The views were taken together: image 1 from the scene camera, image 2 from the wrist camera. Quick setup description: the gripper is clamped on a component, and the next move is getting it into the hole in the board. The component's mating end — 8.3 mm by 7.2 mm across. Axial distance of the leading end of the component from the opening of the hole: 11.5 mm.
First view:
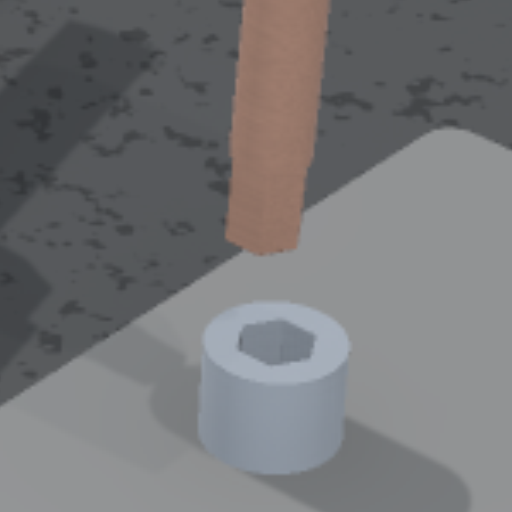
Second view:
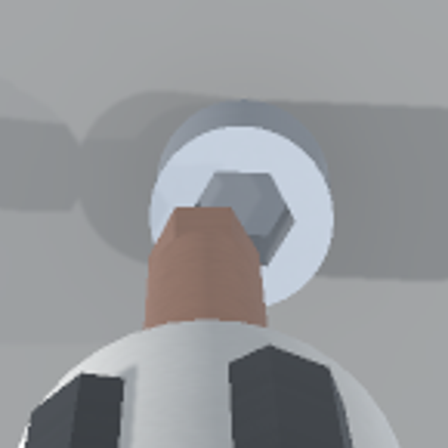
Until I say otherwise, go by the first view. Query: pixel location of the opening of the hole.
(276,342)
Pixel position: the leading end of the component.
(262,236)
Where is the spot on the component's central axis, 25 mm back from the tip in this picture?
(284,23)
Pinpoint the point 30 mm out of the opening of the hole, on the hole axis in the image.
(293,87)
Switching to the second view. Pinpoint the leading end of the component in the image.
(204,253)
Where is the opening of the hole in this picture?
(241,219)
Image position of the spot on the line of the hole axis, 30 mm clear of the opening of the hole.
(235,326)
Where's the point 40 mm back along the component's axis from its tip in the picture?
(208,428)
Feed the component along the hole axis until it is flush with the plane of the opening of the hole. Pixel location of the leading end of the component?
(208,216)
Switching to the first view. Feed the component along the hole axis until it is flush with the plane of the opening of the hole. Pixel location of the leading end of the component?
(256,331)
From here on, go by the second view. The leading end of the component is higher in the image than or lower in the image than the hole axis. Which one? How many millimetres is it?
0 mm
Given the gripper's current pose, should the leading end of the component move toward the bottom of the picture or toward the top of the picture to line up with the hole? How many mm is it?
0 mm
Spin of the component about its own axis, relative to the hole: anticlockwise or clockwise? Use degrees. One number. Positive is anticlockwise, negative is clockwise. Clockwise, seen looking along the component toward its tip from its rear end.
+3
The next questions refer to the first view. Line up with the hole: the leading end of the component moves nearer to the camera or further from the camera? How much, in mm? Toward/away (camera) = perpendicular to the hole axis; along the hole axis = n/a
nearer, 2 mm
